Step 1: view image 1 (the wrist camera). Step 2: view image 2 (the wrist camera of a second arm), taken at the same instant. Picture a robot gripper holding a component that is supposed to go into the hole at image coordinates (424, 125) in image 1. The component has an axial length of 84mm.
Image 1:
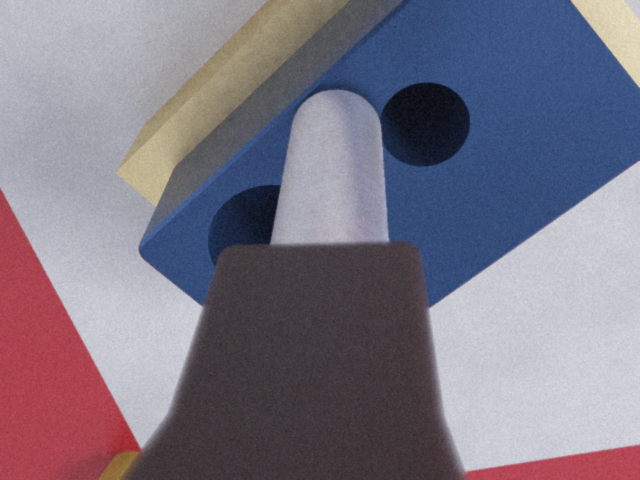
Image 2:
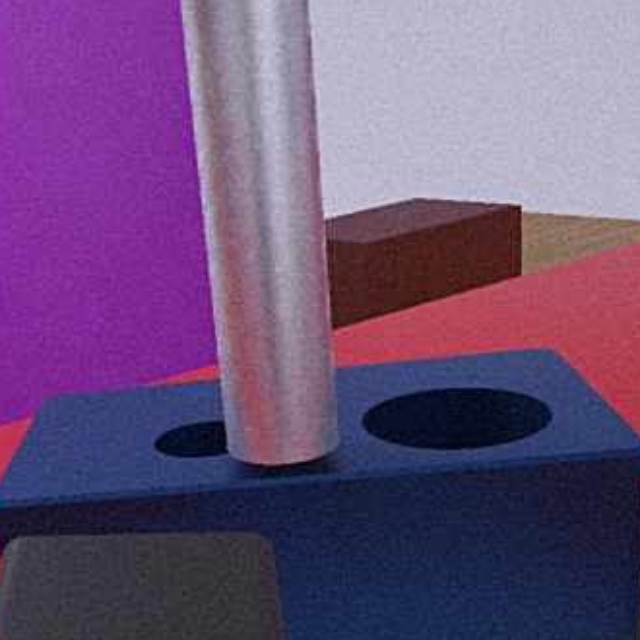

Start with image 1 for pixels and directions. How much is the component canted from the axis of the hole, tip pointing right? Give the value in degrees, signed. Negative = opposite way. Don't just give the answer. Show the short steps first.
Tip at (336, 132)
30 mm back along its center line: (332, 205)
If it were straight, that would be at (332, 205)
The difference has a component of 0.0 px right
At about 6.08 px/mm, that's 0.0 / 6.08 = 0.0 mm
Its tail end leans asin(0.0 / 30) = 0° that way
Final answer: 0
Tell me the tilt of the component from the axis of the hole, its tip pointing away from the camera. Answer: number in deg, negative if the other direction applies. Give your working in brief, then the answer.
If it were straight, the component would be seen about 23° from end-on
It's seen about 23° from end-on
Its tail end leans 23 - 23 = 0°
Final answer: 0
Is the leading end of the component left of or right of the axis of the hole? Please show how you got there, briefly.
Tip at (336, 132), hole at (424, 125)
Gap along the axis ≈ 2.2 mm
Pushed straight in, it lands at (336, 127)
Its miss has a component of 87.8 px left
Scale that way ≈ 5.05 px/mm
Offset = 87.8 / 5.05 = 17.4 mm
Final answer: left
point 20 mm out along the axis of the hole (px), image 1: (432, 170)
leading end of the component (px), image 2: (283, 443)
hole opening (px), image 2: (205, 438)
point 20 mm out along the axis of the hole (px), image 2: (192, 325)
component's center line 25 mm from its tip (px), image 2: (269, 290)
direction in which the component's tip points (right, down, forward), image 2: [0.13, 0.93, 0.35]
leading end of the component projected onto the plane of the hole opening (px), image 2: (284, 456)
